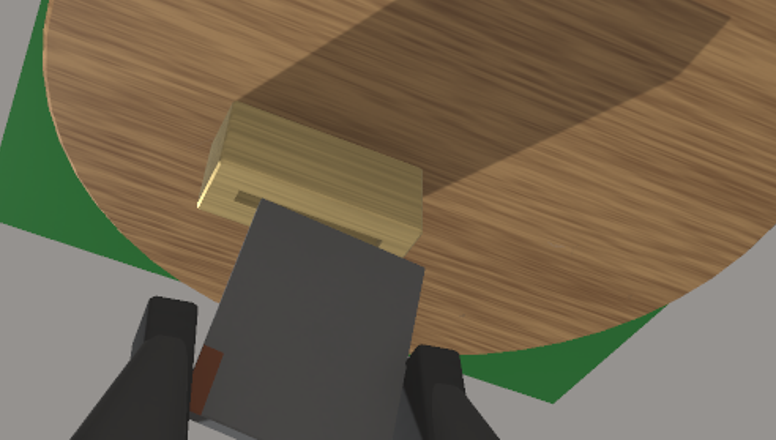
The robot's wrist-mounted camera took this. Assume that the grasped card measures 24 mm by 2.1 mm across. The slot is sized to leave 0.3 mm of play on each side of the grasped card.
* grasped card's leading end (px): (341,236)
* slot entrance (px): (309,221)
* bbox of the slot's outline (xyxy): [233, 190, 383, 250]
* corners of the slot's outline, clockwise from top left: (239,190), (383,240), (376,250), (233,200)
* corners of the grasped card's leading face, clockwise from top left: (262,196), (425,266), (419,275), (257,206)
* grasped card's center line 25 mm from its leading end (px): (294,397)
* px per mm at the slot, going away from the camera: 4.2
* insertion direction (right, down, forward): [0.10, -0.63, 0.77]
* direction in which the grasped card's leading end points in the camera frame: [0.25, -0.60, 0.76]
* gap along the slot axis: 14.9 mm
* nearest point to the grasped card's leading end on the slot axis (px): (299,298)
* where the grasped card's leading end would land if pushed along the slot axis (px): (347,158)
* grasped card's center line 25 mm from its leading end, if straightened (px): (327,404)
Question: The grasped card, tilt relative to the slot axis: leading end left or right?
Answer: right
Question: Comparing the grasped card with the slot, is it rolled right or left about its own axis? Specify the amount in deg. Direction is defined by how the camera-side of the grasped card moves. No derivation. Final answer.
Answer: left, 4 deg
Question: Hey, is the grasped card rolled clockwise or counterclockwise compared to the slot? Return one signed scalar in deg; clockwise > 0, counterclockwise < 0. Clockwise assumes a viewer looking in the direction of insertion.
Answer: -4
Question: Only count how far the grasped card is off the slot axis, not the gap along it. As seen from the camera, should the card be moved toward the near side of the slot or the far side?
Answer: far
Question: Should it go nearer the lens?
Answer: No
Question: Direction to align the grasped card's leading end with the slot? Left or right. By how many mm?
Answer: left, 4.9 mm
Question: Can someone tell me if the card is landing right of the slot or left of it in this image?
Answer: It's landing right of it.
